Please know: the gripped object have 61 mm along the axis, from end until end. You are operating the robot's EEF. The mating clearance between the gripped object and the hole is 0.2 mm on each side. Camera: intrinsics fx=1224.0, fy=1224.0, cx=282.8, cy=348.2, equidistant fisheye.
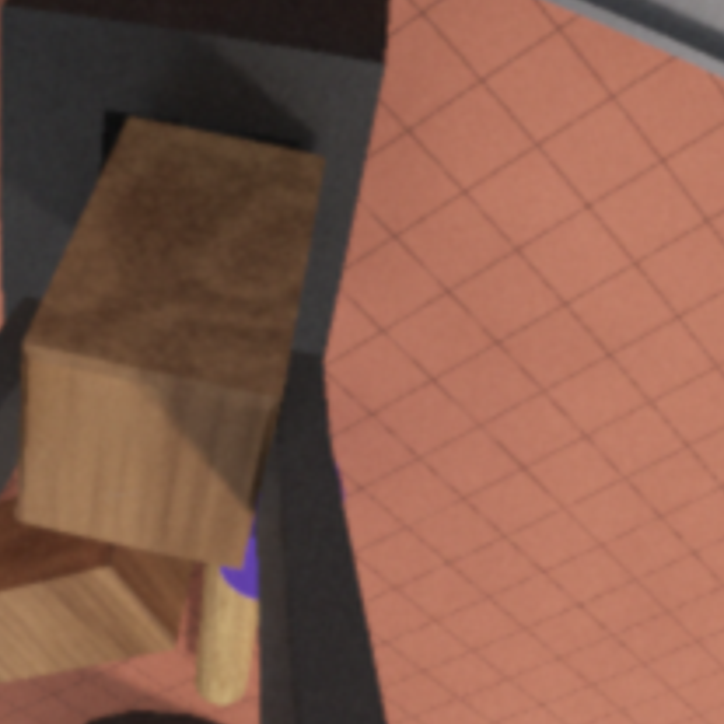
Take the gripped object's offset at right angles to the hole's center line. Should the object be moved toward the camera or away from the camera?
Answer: away from the camera

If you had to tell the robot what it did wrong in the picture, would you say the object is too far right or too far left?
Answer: I'd say it's too far right.

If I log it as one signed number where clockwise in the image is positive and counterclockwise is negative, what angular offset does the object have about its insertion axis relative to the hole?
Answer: 2°

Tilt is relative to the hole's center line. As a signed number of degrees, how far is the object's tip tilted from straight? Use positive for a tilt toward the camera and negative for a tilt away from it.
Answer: -2°

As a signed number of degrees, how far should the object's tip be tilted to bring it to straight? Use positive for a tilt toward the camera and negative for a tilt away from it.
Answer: +2°
